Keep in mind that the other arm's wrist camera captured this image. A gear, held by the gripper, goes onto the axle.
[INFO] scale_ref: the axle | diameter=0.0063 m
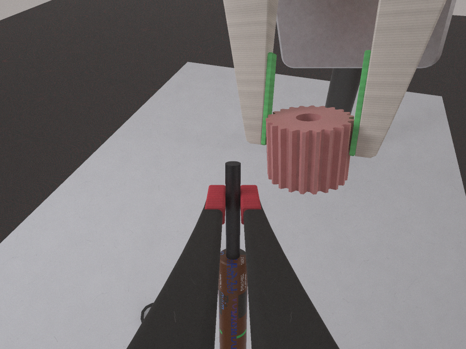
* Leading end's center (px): (306, 173)
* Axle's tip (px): (232, 163)
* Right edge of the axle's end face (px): (240, 163)
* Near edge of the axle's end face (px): (232, 165)
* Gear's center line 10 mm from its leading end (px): (307, 146)
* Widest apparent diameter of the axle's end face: 16 px
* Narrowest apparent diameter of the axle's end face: 5 px
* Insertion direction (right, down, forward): [0.00, 0.94, 0.34]
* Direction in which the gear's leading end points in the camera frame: [0.08, 0.88, 0.47]
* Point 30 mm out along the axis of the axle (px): (232, 85)
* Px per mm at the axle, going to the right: 2.5
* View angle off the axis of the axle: 72°
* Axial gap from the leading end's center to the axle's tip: 2.4 mm
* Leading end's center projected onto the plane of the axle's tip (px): (305, 180)
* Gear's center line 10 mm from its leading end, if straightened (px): (309, 144)
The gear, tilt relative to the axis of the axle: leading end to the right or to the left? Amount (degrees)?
4° right
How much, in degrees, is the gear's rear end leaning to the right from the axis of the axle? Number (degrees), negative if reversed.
-4
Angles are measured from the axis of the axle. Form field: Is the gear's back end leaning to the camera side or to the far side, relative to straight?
The back end leans 9° to the camera side.
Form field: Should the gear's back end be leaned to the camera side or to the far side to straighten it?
The back end should be leaned 9° to the far side.
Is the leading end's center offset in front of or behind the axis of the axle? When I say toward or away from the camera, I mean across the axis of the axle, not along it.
In front
